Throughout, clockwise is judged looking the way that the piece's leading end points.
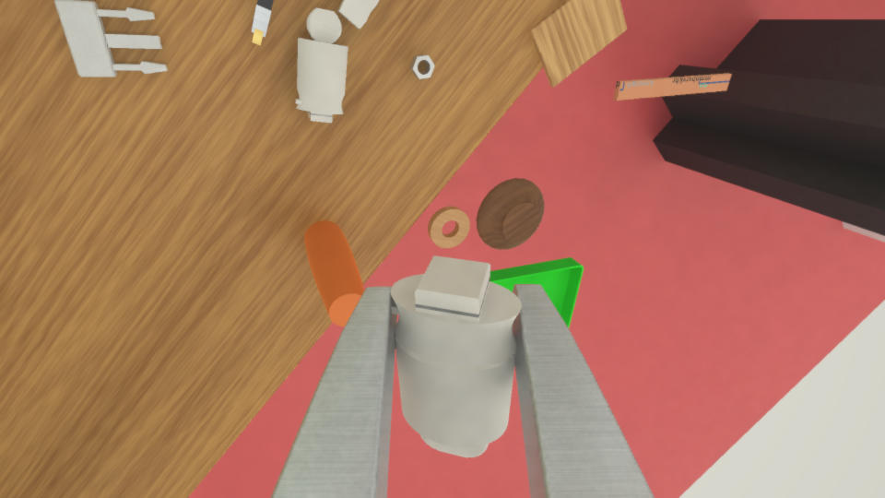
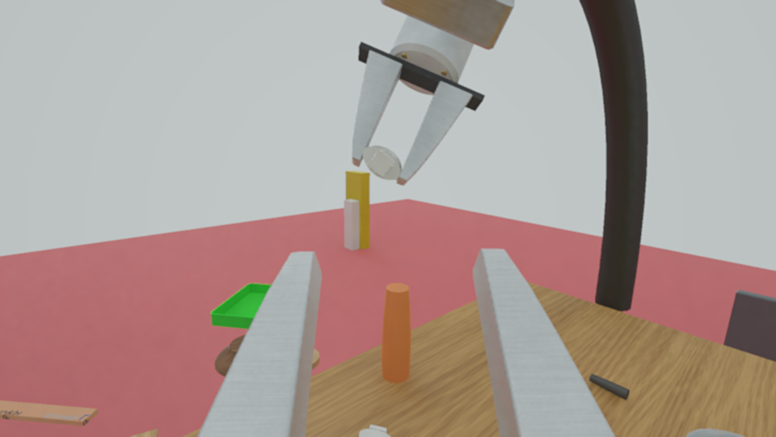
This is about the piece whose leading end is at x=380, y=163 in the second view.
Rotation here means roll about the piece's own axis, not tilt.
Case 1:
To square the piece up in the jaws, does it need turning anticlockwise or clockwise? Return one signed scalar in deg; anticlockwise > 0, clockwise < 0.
-16
